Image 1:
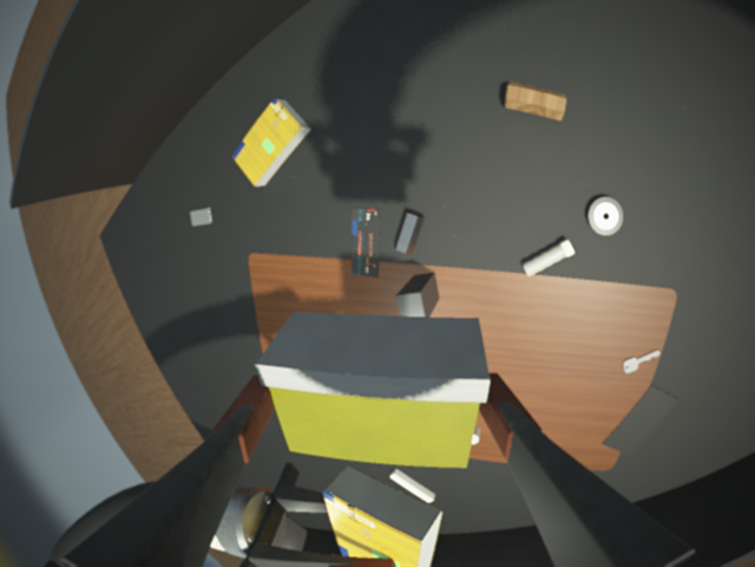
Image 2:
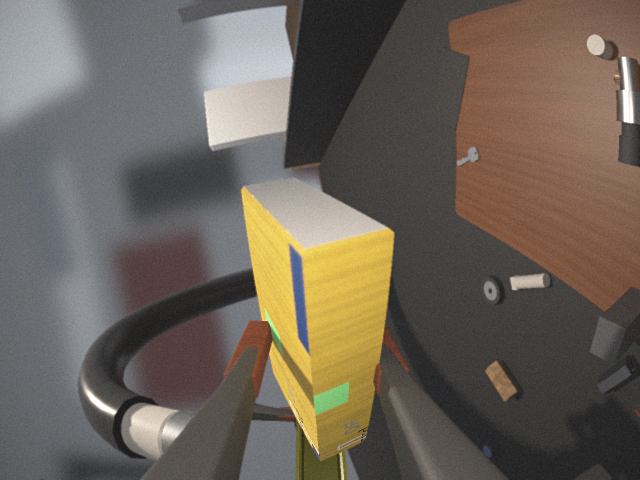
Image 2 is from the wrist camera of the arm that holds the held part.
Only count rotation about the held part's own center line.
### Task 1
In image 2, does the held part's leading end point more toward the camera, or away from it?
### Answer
Away
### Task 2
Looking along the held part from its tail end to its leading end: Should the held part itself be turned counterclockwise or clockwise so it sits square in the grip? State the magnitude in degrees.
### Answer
24.3° clockwise
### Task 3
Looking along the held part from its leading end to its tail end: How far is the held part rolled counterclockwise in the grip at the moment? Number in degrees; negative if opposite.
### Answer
-24.3
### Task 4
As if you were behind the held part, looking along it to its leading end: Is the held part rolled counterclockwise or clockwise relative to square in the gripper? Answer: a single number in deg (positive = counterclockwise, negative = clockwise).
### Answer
24.3
